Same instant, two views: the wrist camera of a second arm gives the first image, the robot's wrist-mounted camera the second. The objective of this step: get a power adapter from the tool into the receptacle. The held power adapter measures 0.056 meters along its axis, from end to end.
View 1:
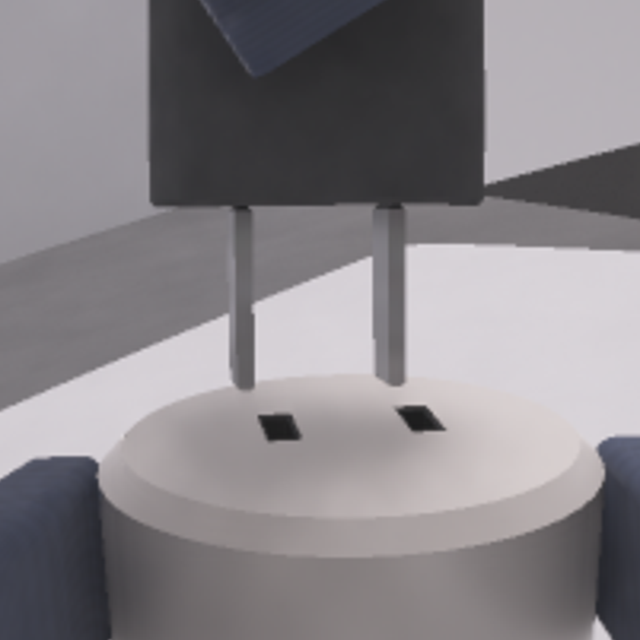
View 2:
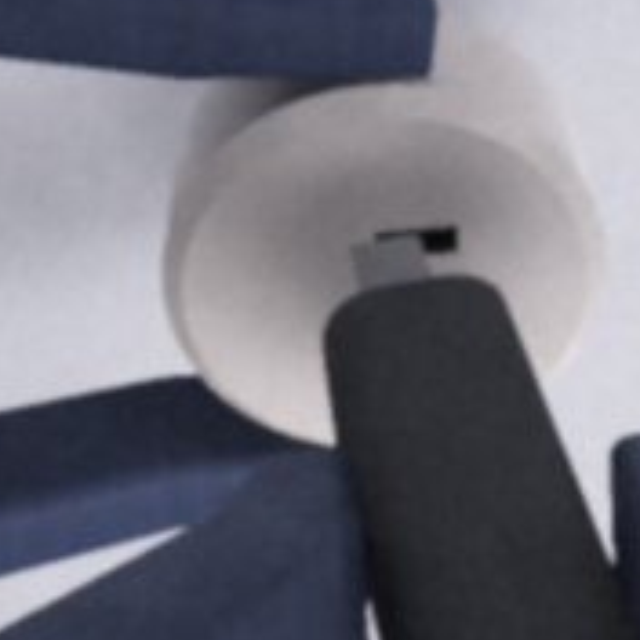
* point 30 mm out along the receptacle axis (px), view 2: (444, 509)
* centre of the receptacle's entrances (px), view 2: (421, 296)
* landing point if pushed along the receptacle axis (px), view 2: (386, 270)
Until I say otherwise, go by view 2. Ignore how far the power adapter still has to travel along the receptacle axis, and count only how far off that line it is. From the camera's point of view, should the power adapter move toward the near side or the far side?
Toward the far side.
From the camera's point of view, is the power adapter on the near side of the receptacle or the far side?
The near side.
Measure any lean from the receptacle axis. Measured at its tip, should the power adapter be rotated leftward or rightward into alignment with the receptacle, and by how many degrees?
Rightward, 8°
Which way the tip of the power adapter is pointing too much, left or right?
It points too much to the left.
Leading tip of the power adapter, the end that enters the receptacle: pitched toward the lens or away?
Toward the lens
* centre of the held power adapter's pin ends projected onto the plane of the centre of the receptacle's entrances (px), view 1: (317, 435)
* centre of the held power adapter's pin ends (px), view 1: (316, 384)
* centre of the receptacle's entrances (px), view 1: (350, 422)
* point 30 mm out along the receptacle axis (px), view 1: (347, 85)
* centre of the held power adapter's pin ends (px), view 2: (388, 298)
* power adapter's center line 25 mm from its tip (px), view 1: (314, 92)
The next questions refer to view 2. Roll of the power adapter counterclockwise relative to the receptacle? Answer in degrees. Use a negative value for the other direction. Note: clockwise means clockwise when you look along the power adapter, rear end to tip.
0
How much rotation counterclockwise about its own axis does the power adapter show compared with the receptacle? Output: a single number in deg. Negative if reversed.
0
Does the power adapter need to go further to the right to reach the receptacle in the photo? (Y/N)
Y
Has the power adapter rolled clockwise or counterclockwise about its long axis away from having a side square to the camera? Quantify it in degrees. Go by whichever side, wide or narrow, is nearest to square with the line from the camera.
clockwise, 9 degrees
